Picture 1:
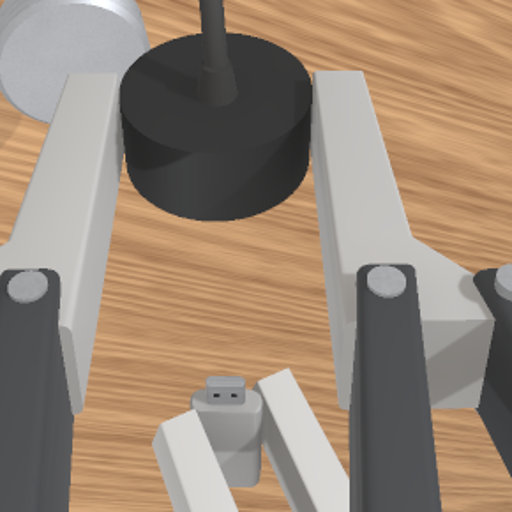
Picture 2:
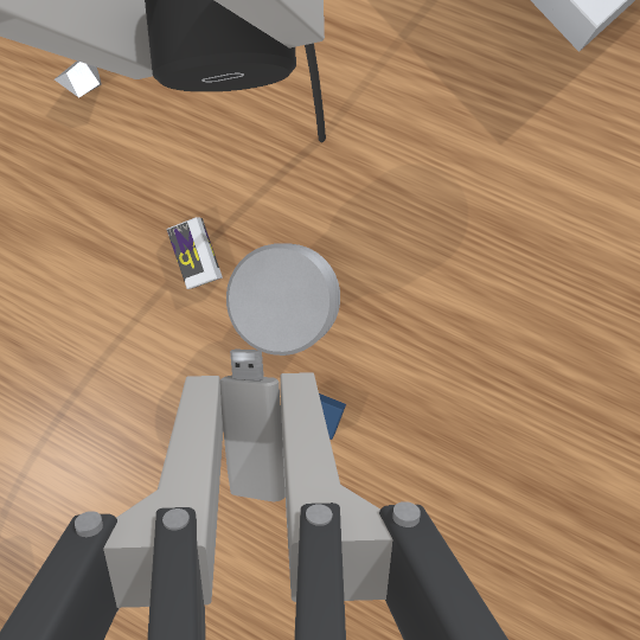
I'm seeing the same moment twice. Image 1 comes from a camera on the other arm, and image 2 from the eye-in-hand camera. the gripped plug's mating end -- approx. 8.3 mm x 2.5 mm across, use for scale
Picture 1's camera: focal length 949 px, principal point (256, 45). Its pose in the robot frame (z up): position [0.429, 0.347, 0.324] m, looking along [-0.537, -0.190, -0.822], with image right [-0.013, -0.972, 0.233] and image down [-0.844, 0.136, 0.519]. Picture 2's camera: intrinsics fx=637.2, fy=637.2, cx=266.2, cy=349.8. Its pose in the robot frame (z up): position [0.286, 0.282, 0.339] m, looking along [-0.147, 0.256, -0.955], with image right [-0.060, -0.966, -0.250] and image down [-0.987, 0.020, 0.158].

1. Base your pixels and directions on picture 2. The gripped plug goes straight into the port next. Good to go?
No. Turn the gripped plug 2 degrees clockwise, as seen from its tail end. Then push it straight in.

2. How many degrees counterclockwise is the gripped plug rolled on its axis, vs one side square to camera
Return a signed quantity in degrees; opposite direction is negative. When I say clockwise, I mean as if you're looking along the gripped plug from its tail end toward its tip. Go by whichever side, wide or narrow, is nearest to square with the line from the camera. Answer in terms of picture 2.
32

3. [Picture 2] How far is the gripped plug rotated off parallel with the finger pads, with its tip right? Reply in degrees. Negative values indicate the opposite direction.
-3

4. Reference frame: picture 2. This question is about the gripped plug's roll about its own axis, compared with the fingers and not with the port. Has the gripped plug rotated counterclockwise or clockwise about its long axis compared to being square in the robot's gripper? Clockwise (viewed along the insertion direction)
Counterclockwise
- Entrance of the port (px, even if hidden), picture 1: (219, 166)
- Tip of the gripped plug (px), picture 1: (225, 380)
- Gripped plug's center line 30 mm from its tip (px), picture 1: (227, 460)
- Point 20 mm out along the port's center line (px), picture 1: (221, 247)
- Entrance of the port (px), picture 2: (222, 77)
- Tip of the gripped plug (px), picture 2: (245, 350)
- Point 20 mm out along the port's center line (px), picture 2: (230, 173)
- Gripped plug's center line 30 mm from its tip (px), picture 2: (255, 469)
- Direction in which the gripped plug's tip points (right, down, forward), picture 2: [-0.08, -0.97, -0.21]
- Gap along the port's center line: 60.5 mm
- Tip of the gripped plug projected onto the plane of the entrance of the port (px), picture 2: (222, 77)
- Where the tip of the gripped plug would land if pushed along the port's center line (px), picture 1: (219, 166)
